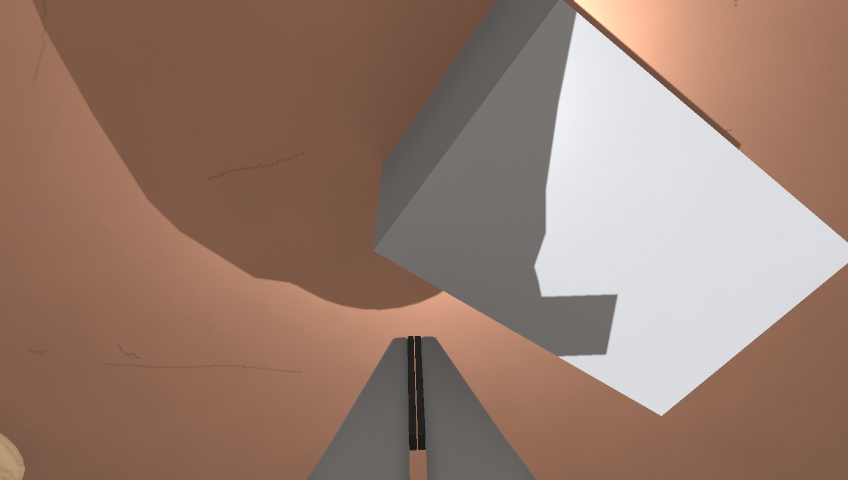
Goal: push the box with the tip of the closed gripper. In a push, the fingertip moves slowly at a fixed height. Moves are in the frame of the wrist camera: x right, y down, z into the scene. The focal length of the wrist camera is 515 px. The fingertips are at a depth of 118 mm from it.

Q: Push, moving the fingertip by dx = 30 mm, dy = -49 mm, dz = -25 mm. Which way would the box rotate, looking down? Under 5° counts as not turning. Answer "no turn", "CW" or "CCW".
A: CW
